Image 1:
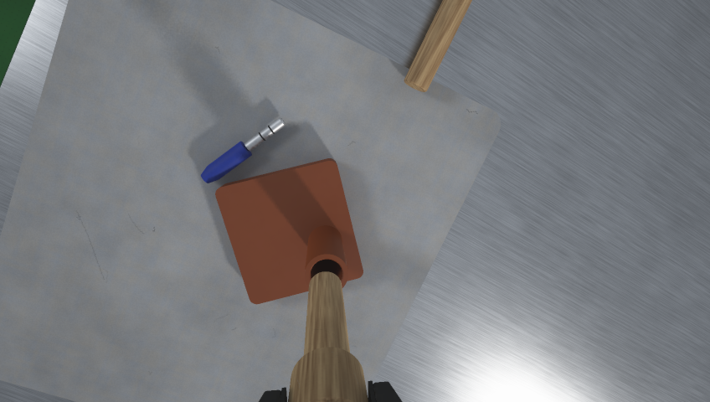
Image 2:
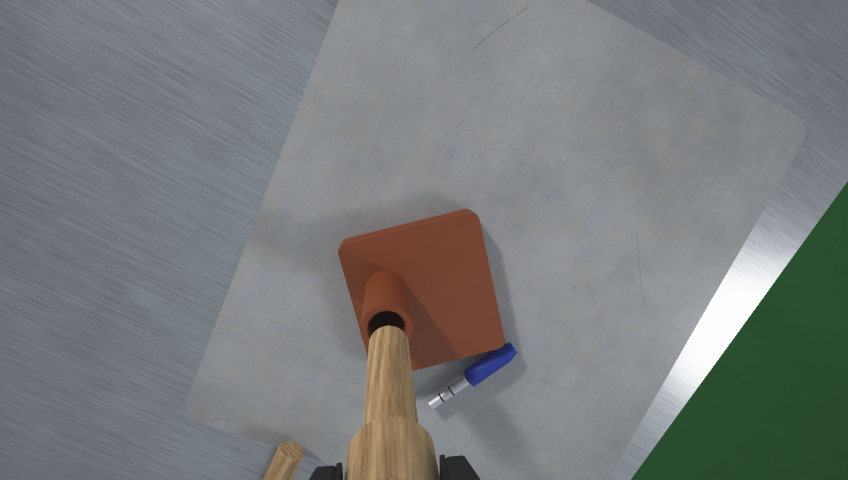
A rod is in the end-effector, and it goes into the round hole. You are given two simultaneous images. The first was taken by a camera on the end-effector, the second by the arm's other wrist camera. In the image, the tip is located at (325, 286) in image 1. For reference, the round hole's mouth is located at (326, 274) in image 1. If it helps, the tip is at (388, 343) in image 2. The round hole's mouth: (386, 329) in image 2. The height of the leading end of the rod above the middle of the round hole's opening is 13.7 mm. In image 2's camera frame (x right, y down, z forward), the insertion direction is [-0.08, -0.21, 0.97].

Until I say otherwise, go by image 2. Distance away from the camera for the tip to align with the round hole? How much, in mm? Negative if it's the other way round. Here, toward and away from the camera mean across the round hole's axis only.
0.0

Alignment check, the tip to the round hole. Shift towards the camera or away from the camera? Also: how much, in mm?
0.0 mm
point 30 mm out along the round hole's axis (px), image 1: (327, 301)
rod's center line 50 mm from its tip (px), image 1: (326, 346)
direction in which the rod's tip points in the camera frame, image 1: [-0.08, -0.21, 0.97]
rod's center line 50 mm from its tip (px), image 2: (390, 415)
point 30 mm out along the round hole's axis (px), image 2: (387, 362)
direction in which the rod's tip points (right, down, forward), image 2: [-0.08, -0.21, 0.97]
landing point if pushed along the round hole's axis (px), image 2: (388, 329)
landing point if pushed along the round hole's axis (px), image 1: (325, 274)

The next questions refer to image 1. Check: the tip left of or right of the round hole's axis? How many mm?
left, 0.8 mm
